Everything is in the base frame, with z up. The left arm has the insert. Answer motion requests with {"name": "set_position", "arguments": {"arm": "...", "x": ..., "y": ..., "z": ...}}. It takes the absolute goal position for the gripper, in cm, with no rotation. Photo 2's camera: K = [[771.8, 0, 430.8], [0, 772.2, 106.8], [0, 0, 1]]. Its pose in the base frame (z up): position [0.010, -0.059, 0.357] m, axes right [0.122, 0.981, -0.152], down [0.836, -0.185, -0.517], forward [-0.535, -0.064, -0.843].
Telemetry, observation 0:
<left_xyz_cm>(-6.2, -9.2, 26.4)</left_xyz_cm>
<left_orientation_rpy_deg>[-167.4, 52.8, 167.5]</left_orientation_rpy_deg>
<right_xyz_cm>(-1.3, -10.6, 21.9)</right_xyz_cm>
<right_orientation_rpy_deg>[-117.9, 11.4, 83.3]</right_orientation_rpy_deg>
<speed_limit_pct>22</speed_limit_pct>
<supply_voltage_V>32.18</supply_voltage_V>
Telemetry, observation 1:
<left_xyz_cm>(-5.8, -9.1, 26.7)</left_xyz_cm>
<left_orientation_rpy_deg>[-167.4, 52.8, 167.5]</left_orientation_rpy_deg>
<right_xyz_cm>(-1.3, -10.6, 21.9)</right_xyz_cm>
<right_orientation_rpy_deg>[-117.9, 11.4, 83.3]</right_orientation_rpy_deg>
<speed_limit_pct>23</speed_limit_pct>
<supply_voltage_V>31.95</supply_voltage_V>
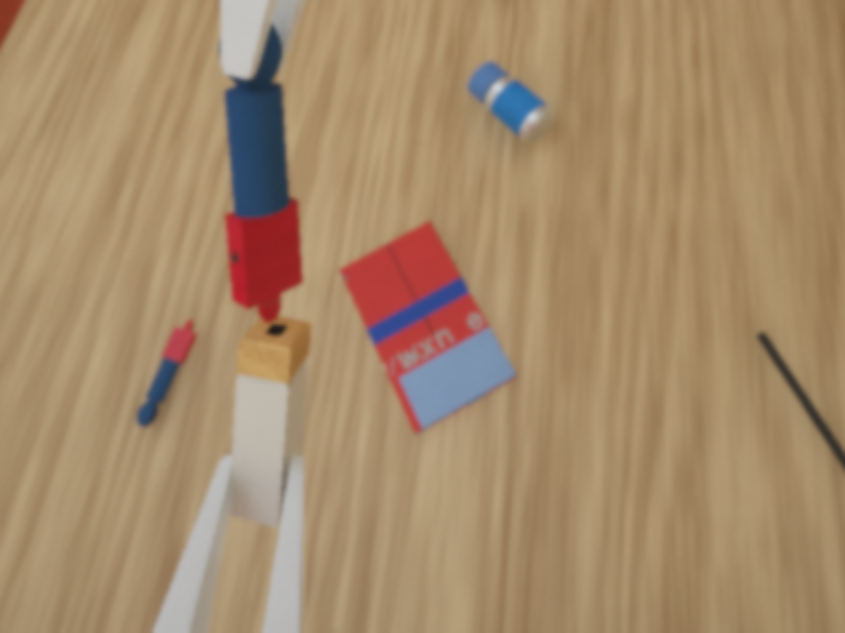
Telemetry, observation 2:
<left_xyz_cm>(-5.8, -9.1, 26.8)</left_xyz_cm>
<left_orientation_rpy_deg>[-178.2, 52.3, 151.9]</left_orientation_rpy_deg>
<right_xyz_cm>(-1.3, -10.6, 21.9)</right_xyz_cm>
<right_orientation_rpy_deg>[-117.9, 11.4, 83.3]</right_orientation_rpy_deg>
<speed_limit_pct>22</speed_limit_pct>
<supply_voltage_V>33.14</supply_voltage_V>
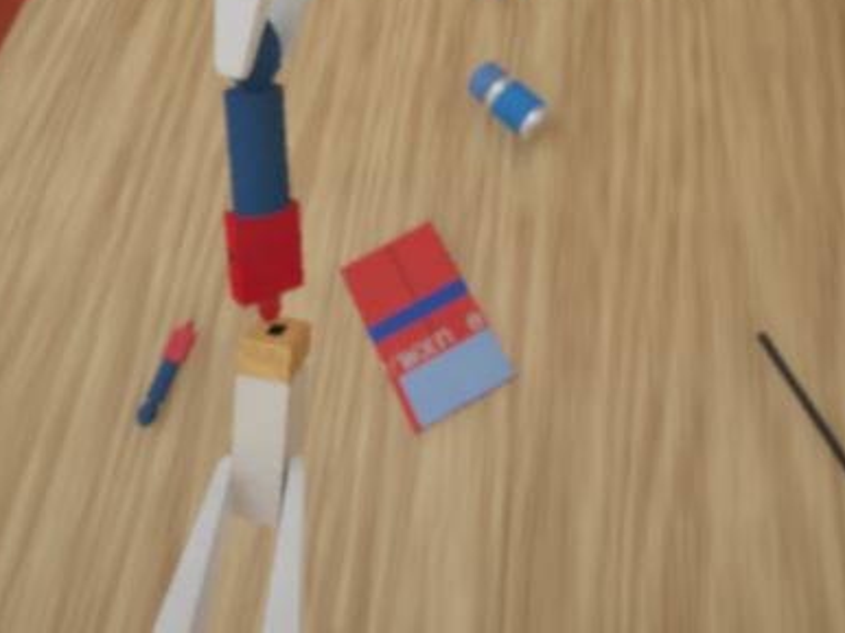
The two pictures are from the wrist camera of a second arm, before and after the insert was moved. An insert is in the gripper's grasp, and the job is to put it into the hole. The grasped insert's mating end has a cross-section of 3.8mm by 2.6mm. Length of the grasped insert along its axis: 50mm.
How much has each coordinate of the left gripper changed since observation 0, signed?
(0.4, 0.1, 0.4)
